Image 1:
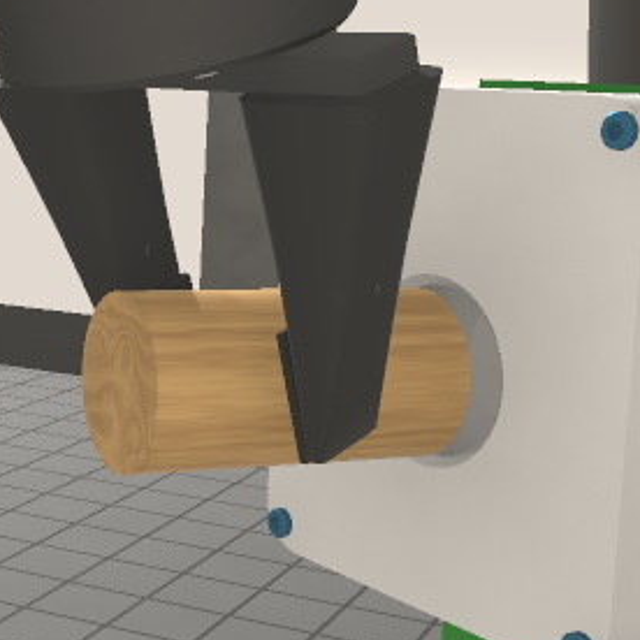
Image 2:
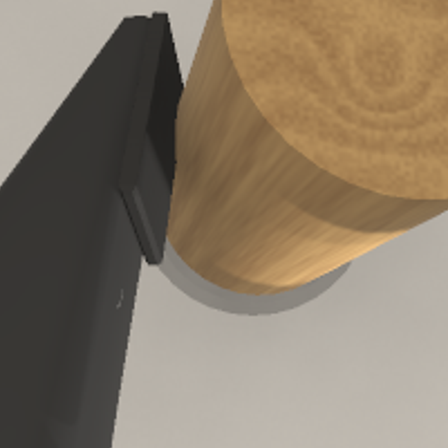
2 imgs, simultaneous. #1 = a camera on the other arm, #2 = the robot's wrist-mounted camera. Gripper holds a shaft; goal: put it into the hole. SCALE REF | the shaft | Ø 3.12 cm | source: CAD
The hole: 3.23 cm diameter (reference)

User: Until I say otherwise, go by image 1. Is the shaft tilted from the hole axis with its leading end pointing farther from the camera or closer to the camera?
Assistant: closer
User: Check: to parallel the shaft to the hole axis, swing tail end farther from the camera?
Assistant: no
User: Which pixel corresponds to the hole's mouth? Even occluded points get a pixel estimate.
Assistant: x=429, y=371
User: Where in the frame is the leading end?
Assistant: x=418, y=371
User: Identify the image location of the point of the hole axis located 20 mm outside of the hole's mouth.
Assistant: x=348, y=379
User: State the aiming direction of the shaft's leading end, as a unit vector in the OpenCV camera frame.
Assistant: [0.91, 0.00, 0.41]
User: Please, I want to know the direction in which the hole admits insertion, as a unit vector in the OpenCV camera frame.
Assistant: [0.84, -0.04, 0.54]
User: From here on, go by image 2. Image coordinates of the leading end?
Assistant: x=259, y=189
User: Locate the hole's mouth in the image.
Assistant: x=255, y=193
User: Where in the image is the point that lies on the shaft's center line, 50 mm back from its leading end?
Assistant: x=363, y=65
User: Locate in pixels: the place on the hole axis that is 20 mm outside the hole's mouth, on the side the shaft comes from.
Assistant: x=262, y=154
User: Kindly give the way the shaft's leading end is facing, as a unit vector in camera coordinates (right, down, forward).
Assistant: [-0.26, 0.39, 0.88]
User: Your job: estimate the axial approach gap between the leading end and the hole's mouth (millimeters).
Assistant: 2 mm
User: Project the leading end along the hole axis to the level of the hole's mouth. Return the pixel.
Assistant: x=258, y=193
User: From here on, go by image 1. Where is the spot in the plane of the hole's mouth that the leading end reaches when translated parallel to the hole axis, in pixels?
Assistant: x=427, y=370
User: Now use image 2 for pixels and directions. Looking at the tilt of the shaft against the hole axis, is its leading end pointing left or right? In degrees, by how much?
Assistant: left, 9°
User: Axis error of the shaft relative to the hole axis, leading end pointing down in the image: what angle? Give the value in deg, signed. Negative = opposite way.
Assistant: -1
